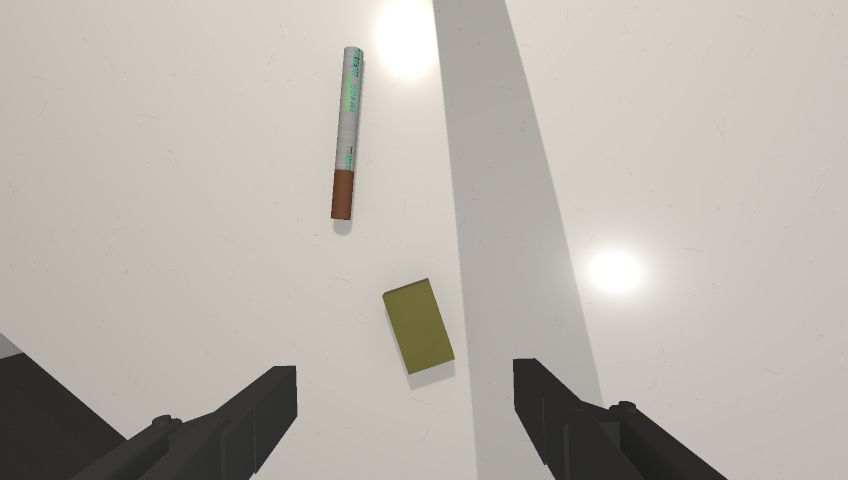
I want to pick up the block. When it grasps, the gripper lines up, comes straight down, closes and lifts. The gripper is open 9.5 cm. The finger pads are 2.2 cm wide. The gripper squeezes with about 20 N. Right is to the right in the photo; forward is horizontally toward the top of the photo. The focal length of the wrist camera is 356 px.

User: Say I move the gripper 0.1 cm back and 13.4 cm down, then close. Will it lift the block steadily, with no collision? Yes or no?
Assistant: Yes

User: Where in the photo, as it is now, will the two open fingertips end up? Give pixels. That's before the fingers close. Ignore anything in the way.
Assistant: (354, 322) and (471, 319)

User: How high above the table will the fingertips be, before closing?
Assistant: 1.5 cm

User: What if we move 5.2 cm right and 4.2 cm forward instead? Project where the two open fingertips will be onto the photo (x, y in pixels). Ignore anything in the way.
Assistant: (414, 295) and (631, 289)

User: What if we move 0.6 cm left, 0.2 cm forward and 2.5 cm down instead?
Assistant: (303, 366) and (490, 360)

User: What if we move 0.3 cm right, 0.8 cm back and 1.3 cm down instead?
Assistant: (312, 396) and (512, 390)
